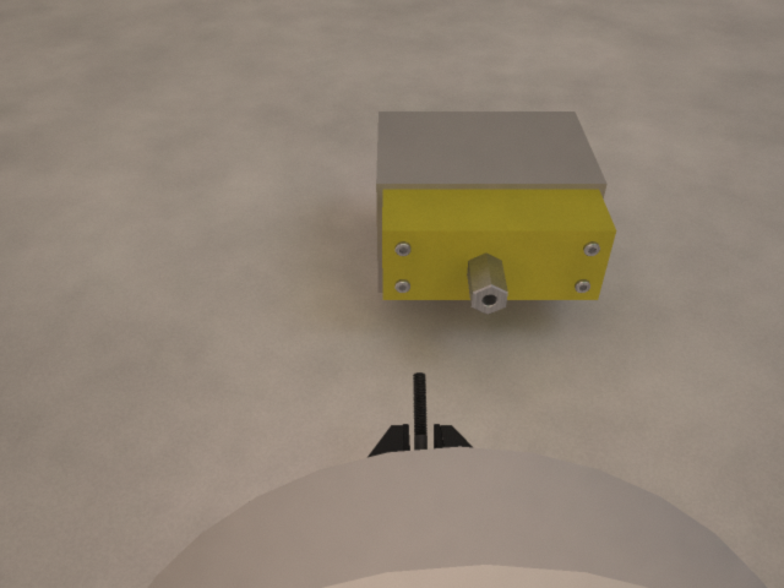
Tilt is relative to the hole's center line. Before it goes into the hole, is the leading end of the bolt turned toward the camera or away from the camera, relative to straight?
toward

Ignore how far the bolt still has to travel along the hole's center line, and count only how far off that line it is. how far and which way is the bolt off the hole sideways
18.6 mm left

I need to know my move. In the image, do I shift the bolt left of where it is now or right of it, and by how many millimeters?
Right of it, 18.6 mm

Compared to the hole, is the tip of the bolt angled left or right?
Right.

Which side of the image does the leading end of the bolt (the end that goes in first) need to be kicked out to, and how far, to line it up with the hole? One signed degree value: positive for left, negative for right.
2°

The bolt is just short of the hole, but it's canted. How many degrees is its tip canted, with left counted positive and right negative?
-2°
